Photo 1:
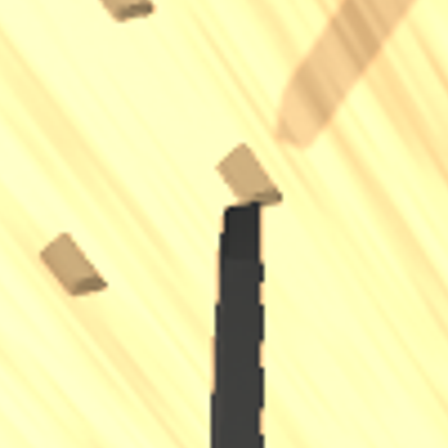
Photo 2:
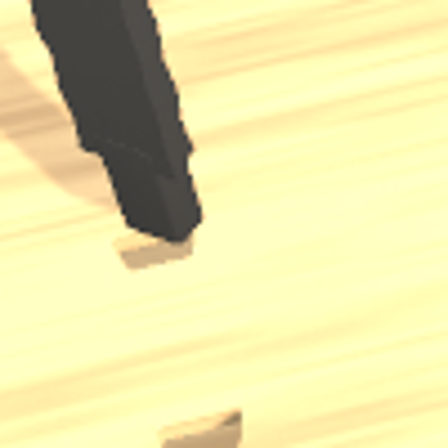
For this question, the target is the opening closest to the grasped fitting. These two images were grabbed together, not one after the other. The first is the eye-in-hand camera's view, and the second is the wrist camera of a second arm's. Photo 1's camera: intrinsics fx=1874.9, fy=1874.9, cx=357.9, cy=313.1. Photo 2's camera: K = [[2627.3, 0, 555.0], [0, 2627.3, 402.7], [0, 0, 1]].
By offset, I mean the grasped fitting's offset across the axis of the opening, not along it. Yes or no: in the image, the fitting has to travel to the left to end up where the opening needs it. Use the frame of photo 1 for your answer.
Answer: No

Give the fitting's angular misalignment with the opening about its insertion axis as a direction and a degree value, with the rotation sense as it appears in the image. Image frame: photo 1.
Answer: clockwise 37 deg

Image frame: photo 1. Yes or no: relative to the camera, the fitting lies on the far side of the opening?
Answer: Yes

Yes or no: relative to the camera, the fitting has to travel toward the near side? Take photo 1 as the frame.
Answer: Yes

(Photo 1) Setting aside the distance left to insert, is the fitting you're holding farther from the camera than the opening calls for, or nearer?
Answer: Farther
